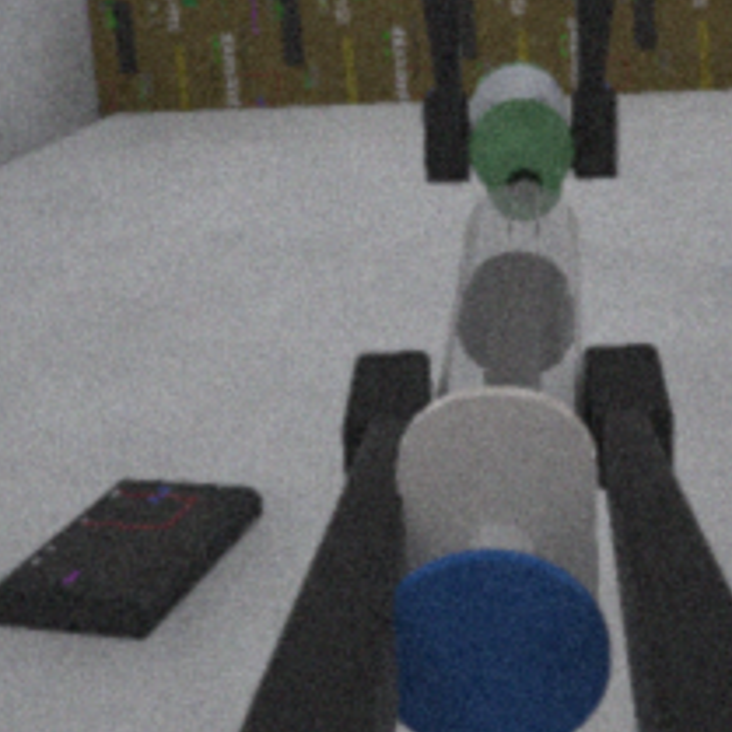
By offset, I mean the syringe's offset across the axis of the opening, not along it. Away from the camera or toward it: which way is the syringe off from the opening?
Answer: toward
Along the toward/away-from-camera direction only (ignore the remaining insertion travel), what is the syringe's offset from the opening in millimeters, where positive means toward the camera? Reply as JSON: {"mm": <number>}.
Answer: {"mm": 3.1}
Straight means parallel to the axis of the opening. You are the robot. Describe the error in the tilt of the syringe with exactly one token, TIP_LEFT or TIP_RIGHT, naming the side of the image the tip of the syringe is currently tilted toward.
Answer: TIP_RIGHT
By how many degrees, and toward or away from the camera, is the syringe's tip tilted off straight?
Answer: 4 degrees, toward the camera.
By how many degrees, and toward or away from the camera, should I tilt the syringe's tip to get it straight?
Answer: 4 degrees, away from the camera.
